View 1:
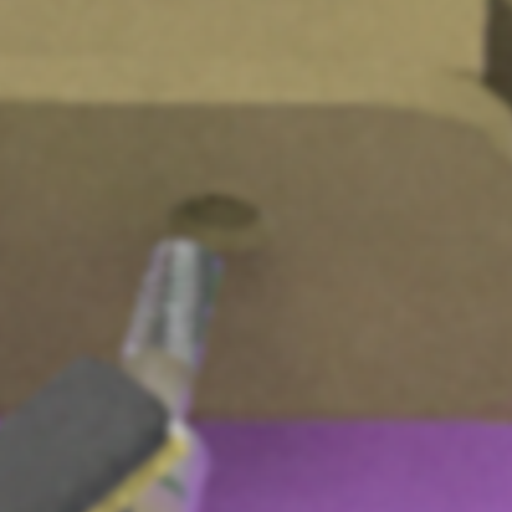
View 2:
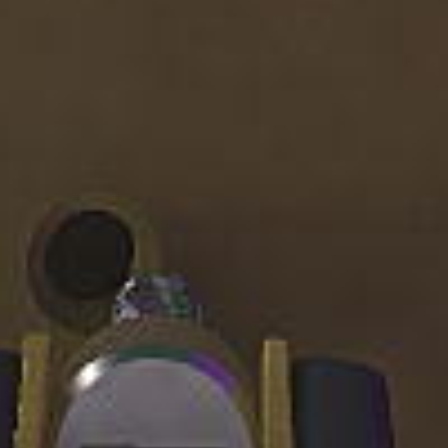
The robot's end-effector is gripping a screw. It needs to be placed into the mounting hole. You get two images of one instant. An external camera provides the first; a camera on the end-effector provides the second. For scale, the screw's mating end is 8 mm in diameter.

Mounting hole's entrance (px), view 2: [93, 263]
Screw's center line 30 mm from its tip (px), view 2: [154, 446]
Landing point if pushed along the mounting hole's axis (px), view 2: [154, 313]
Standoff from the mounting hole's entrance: 2 mm
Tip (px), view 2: [156, 317]
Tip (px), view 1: [187, 260]
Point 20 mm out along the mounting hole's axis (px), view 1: [199, 385]
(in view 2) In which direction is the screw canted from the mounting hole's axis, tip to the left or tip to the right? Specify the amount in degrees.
Right, 8.3°
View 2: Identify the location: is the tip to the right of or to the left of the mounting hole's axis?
Right
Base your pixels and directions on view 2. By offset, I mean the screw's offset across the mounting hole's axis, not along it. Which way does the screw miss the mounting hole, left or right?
right
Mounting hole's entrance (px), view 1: [220, 223]
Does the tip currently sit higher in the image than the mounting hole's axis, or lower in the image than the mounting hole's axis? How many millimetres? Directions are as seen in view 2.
Lower, 4 mm
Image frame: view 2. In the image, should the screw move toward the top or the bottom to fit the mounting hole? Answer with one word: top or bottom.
top
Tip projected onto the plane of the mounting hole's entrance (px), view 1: [189, 248]
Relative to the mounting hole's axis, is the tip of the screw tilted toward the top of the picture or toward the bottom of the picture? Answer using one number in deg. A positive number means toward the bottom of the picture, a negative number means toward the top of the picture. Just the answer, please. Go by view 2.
-3.9
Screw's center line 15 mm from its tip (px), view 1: [158, 370]
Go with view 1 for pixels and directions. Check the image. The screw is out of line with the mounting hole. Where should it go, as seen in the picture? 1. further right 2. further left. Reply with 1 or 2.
1
